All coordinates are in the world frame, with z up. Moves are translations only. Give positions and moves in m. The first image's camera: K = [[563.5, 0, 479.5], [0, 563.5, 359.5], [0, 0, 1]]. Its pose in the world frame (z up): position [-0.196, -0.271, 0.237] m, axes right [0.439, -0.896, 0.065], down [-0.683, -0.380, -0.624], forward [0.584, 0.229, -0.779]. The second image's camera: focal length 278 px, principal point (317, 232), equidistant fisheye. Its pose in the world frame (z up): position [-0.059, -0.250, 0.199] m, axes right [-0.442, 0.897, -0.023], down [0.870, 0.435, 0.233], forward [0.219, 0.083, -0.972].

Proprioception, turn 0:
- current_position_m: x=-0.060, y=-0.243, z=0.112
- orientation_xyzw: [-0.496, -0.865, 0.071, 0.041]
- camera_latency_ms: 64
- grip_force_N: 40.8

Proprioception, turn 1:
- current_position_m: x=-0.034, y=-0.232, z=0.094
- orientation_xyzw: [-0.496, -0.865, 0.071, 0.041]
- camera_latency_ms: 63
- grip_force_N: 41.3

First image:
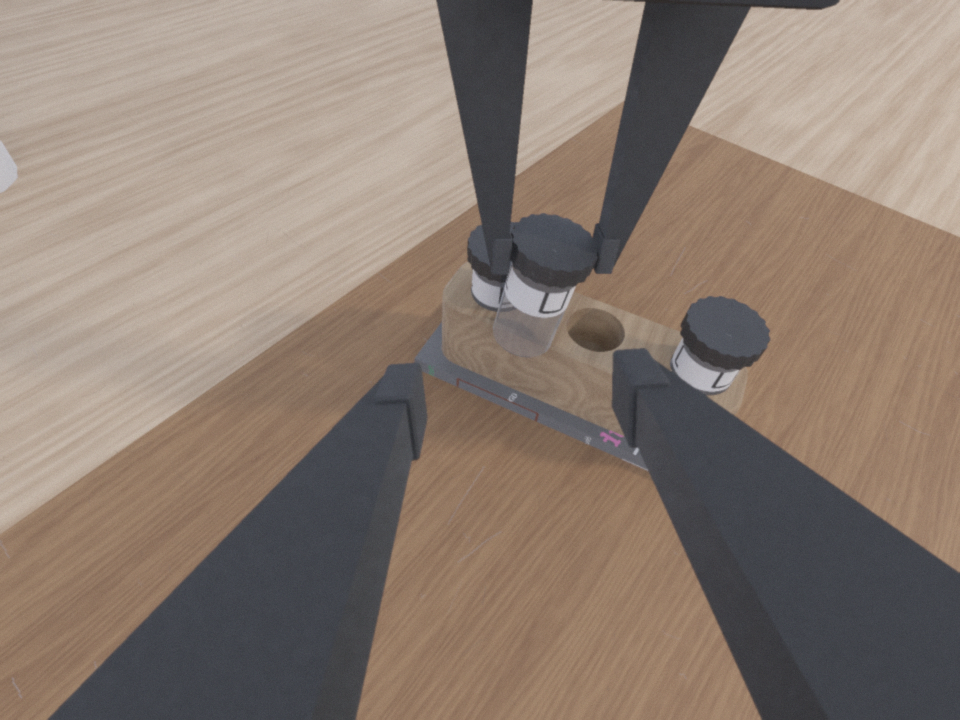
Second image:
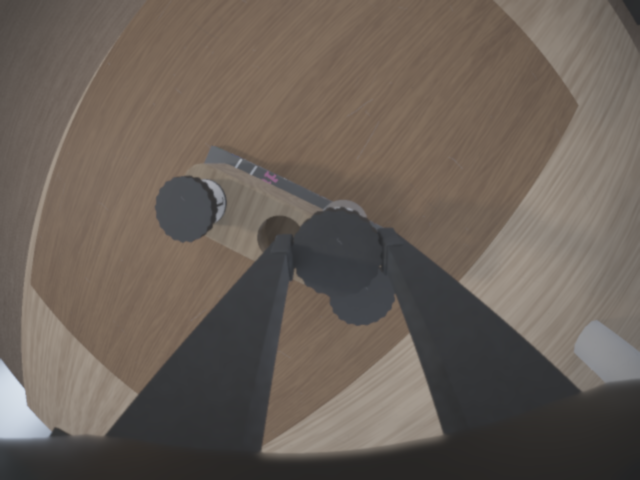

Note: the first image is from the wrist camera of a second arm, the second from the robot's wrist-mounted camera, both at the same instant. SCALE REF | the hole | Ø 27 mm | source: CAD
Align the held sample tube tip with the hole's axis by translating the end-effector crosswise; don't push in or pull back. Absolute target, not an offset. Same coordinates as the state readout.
x=-0.010, y=-0.259, z=0.094
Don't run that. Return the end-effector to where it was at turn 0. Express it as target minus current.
x=-0.026, y=-0.011, z=0.018
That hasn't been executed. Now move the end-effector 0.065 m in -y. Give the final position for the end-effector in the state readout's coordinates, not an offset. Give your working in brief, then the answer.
Now at x=-0.034, y=-0.232, z=0.094
Move by x=0.000, y=-0.065, z=0.000
x: -0.034 + 0.000 = -0.034
y: -0.232 - 0.065 = -0.297
z: 0.094 + 0.000 = 0.094
=> x=-0.034, y=-0.297, z=0.094
